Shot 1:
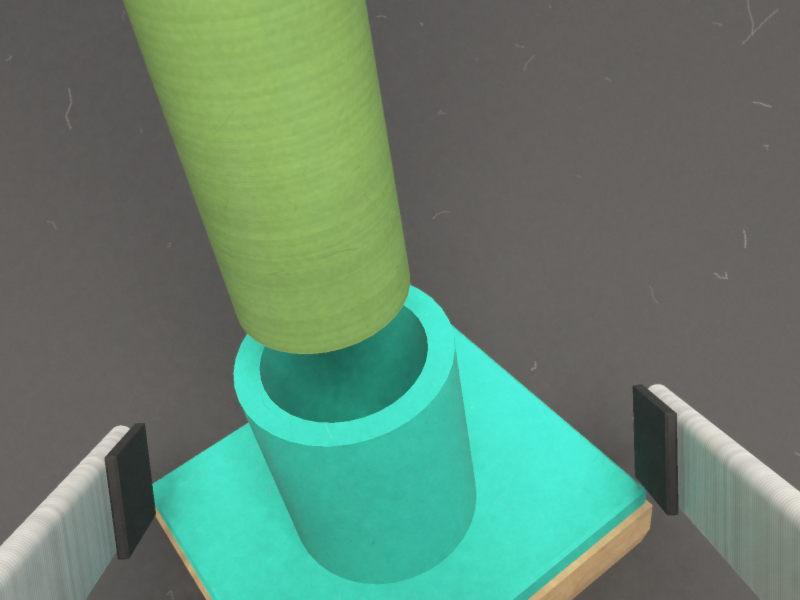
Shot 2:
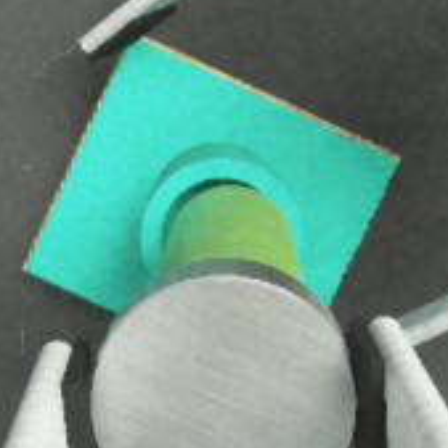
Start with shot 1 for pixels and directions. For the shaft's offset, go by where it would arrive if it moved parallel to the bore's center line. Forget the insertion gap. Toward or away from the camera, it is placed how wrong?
Too much toward the camera
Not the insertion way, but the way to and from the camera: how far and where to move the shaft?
2 mm farther from the camera
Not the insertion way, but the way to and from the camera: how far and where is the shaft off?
2 mm too close to the camera
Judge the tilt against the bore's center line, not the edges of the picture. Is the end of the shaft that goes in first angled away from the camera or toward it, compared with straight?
toward
